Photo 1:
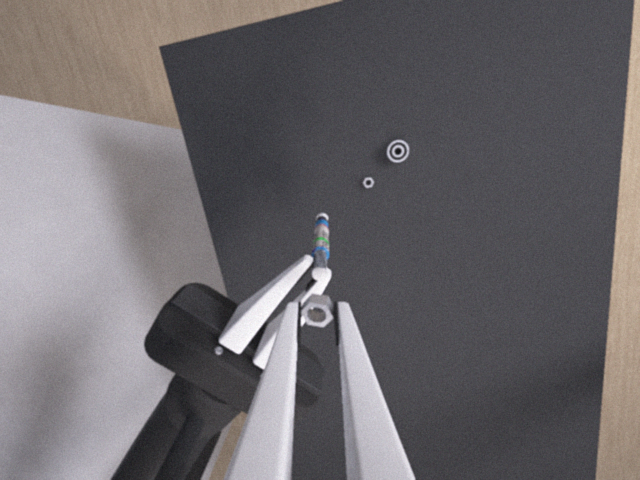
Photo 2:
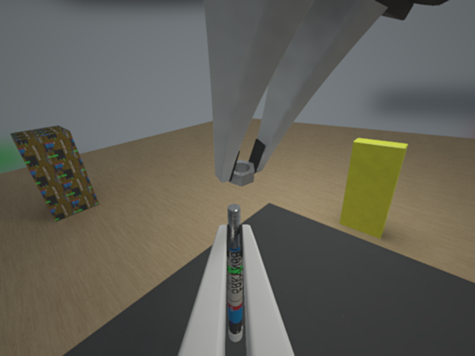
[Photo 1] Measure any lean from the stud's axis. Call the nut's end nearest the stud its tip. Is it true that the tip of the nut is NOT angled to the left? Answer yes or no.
yes

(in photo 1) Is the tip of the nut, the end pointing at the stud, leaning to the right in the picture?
Yes

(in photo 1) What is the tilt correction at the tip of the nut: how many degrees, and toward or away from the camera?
10.5° away from the camera

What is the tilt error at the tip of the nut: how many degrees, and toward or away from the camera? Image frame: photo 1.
10.5° toward the camera

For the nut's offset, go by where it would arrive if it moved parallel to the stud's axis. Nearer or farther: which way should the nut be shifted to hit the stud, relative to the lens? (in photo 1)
Nearer

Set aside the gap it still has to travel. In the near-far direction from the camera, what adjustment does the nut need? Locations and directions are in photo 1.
Move it nearer the camera.

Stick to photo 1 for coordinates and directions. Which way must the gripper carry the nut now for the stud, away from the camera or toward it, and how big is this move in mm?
Toward the camera, 6.1 mm.
